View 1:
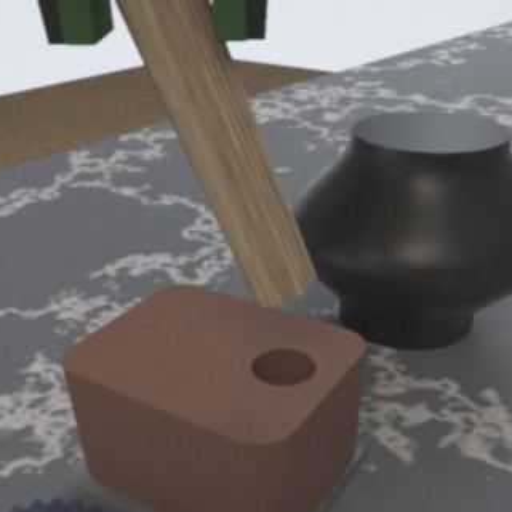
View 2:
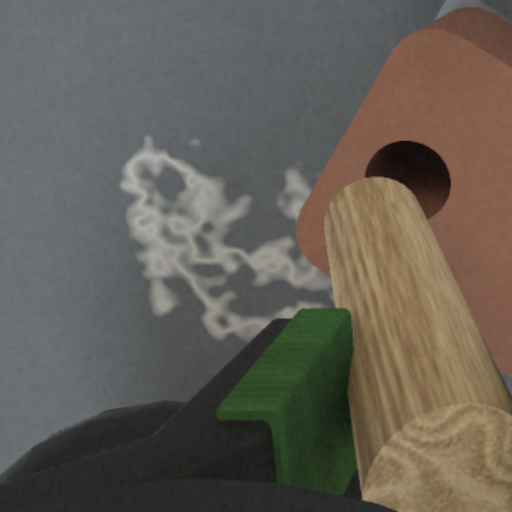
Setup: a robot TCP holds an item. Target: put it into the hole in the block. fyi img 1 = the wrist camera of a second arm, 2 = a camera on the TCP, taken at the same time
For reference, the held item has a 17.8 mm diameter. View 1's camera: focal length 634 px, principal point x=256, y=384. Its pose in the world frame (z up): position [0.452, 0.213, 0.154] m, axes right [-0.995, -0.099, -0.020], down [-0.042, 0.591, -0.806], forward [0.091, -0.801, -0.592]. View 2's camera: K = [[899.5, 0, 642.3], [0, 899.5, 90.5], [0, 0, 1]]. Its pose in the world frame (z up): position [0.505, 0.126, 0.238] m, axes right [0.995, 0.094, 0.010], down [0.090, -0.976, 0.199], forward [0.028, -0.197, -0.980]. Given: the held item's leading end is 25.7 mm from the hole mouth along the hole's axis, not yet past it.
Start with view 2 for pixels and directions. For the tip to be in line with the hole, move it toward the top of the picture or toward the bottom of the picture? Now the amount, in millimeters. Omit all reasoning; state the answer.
Down, 0.1 mm
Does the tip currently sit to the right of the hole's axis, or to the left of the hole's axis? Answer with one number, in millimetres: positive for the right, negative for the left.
-0.1
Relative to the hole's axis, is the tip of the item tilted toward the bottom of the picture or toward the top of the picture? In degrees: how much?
Down, 0.4°
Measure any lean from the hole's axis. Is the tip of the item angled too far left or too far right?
Too far left
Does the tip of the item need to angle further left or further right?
Further right
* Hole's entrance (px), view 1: x=283, y=366
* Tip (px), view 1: x=284, y=287
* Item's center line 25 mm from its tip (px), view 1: x=248, y=201
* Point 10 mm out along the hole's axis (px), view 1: x=283, y=337
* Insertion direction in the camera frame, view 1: [0.02, 0.81, 0.59]
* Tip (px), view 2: x=373, y=222
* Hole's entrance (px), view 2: x=407, y=182
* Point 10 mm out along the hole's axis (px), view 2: x=395, y=196
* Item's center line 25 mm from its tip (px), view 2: x=388, y=269
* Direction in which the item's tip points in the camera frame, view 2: [-0.37, -0.18, 0.91]
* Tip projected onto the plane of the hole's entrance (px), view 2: x=407, y=182
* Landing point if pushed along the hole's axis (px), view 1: x=283, y=366
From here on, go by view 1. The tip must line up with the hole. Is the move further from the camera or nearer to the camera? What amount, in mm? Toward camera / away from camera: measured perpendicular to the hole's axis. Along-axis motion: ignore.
Further, 0.1 mm
